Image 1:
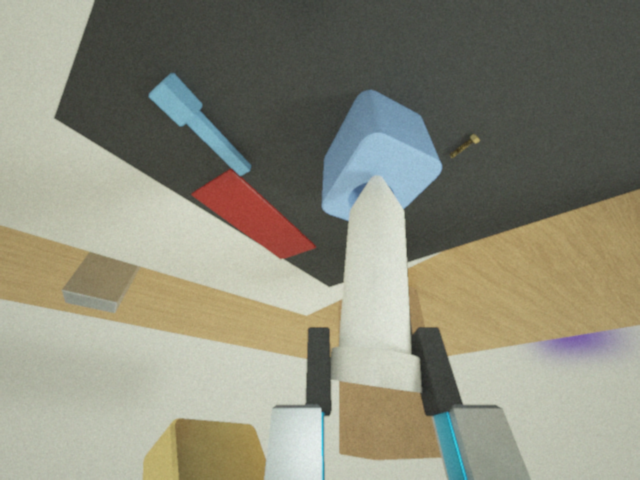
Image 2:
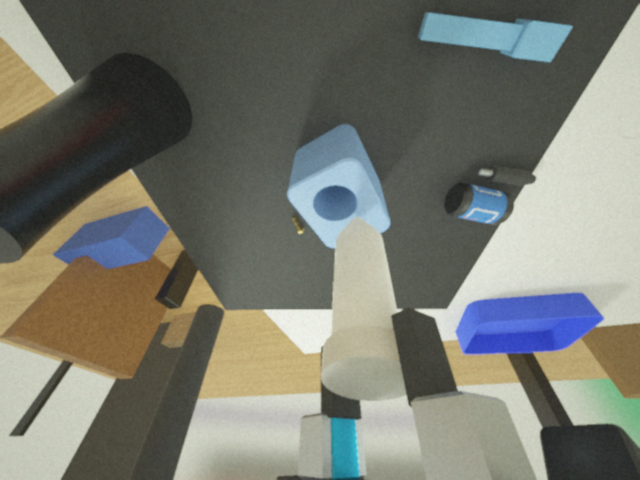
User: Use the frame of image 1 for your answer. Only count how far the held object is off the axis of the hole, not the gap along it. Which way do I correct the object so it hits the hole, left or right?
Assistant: left
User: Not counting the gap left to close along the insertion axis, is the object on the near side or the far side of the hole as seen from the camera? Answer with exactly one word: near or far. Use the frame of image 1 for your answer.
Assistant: near
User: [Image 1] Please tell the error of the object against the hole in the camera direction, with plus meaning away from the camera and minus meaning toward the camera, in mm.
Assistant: -18.2 mm
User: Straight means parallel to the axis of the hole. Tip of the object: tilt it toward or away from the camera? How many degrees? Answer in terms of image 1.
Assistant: Away, 6°
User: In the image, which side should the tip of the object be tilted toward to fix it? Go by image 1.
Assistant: Left
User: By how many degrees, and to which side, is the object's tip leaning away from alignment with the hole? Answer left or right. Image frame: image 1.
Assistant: 7 degrees, right
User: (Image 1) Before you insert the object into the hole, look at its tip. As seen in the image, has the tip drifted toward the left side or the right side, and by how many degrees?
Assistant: The right side, 7 degrees
